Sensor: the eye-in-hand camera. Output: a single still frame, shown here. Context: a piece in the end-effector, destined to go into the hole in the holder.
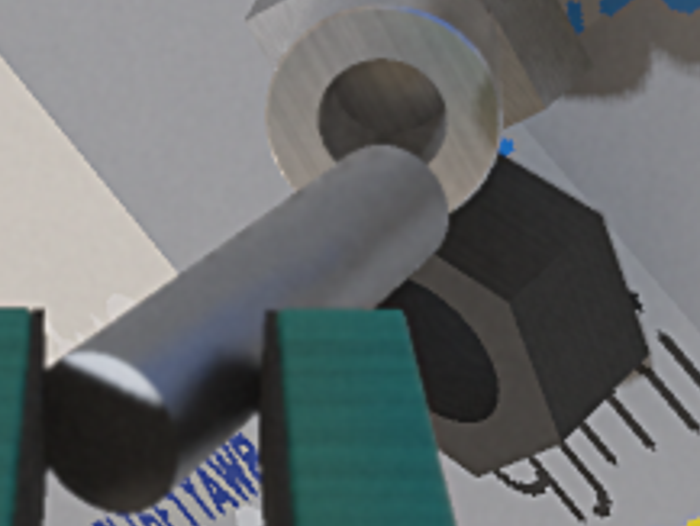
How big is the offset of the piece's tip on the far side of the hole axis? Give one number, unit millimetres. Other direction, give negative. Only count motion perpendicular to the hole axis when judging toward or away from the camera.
2.2

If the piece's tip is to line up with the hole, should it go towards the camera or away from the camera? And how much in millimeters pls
Towards, 2.2 mm
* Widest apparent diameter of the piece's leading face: 130 px
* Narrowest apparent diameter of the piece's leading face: 112 px

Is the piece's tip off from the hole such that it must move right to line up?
No

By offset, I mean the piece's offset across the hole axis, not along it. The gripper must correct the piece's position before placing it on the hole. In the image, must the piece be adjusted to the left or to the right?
To the left
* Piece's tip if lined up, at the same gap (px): [369, 182]

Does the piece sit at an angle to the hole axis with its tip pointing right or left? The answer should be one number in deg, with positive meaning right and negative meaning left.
19

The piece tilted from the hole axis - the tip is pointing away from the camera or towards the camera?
Towards

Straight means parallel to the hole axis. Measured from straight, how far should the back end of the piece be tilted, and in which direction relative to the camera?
3°, toward the camera
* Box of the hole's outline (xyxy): [318, 58, 447, 181]
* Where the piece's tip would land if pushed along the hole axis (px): [398, 143]
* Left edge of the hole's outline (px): [318, 109]
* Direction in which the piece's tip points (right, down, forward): [0.50, -0.26, 0.83]
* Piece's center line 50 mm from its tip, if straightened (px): [346, 446]
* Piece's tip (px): [387, 207]
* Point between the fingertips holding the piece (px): [154, 374]
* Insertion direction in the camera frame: [0.19, -0.29, 0.94]
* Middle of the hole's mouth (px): [382, 120]

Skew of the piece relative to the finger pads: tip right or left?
Right
